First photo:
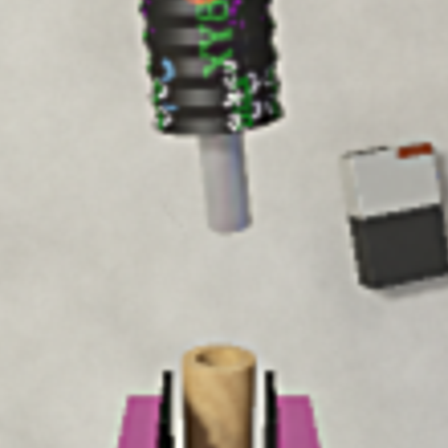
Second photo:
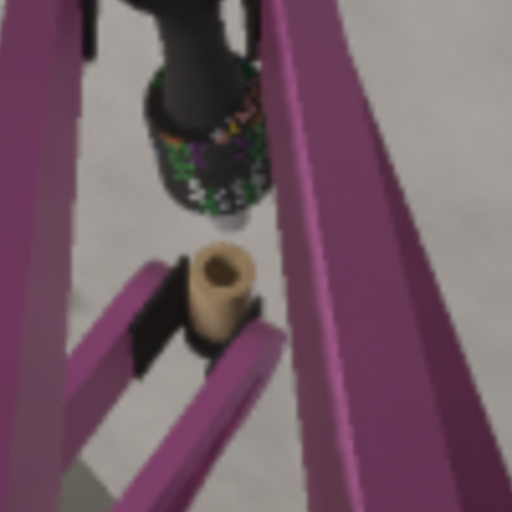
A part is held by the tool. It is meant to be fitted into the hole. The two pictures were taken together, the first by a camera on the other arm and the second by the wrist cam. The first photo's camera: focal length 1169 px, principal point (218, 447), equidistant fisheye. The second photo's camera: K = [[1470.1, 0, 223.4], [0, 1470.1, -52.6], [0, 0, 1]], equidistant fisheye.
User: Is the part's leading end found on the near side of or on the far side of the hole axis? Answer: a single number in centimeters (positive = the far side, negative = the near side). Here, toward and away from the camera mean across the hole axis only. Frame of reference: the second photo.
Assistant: -0.13
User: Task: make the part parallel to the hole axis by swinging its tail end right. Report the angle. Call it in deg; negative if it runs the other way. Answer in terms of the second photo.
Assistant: 7
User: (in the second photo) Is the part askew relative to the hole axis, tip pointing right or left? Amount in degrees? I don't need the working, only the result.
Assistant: 7 degrees right
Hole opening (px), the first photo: (218, 358)
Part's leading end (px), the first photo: (229, 226)
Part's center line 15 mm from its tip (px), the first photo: (218, 120)
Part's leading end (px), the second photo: (230, 217)
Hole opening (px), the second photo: (222, 270)
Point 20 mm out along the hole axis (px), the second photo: (224, 208)
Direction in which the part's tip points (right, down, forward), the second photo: [0.11, 0.65, 0.76]
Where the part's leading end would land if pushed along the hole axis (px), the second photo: (228, 277)
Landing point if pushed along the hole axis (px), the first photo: (229, 359)
